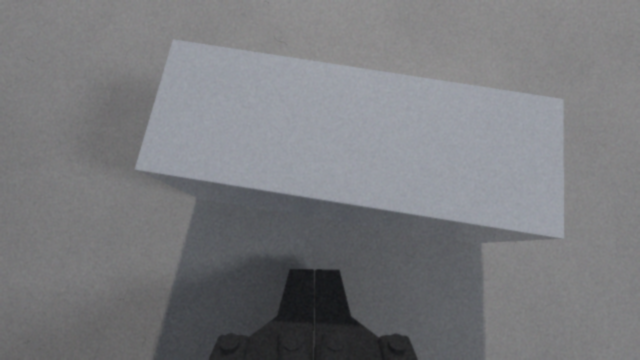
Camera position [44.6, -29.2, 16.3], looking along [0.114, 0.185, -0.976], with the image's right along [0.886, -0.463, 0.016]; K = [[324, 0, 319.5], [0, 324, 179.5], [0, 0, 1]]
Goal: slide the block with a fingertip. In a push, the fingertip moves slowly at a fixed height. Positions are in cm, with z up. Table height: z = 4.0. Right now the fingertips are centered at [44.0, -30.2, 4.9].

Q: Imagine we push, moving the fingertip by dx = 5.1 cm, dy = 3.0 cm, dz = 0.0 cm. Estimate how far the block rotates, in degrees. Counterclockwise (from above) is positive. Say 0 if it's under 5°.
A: 28

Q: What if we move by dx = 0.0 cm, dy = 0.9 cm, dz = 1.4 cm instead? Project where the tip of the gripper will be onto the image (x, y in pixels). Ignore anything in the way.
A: [300, 266]
